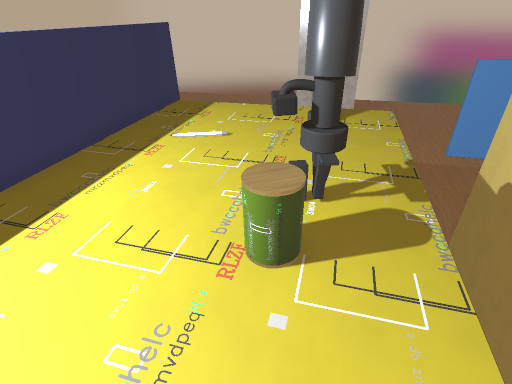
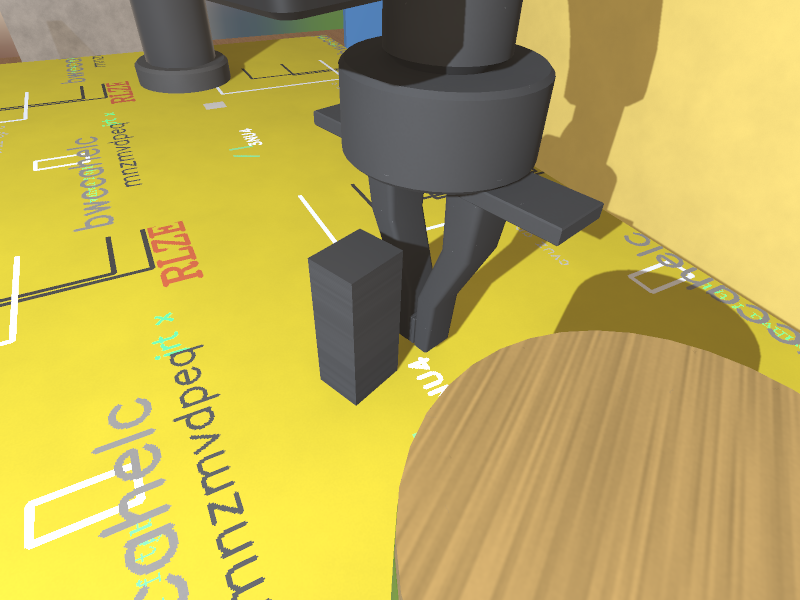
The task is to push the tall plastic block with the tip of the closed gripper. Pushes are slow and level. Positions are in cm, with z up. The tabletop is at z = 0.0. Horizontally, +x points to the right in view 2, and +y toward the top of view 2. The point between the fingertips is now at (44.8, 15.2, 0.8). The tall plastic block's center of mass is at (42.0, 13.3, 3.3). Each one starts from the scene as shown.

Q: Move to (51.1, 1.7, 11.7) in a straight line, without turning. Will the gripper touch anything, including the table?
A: Yes.

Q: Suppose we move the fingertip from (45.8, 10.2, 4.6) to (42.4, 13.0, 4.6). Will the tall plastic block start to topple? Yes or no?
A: Yes
